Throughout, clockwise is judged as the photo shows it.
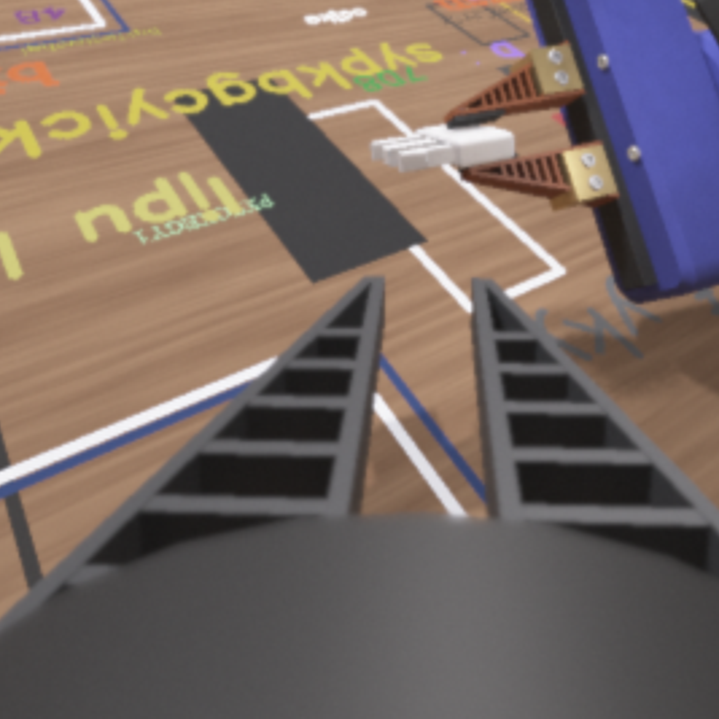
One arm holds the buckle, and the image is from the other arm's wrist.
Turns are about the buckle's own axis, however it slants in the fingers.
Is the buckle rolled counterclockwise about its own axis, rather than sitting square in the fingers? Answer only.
no
